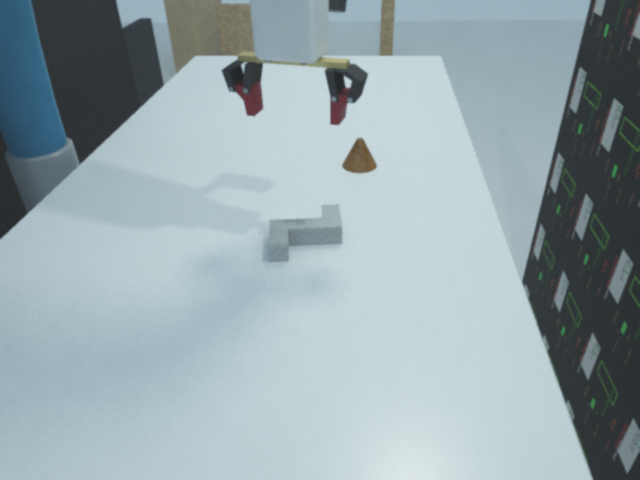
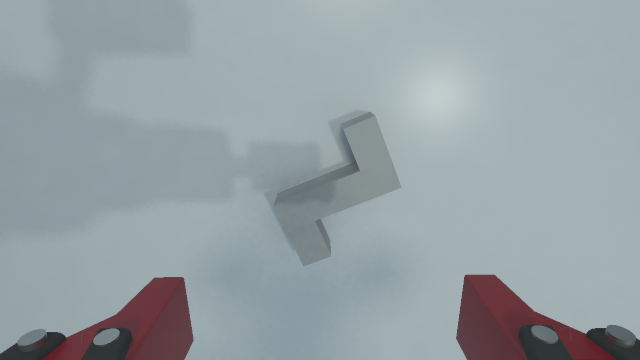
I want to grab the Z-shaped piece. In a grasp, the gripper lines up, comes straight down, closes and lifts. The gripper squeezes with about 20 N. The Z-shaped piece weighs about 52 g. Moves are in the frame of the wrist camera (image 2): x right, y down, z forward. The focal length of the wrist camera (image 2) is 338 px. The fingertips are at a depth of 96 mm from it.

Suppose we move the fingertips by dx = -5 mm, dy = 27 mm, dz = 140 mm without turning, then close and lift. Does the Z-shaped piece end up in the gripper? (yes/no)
no

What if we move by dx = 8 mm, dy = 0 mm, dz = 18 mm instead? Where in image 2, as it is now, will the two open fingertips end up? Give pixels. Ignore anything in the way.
(233, 289) and (460, 287)

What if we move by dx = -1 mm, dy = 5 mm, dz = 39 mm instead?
(225, 286) and (418, 284)
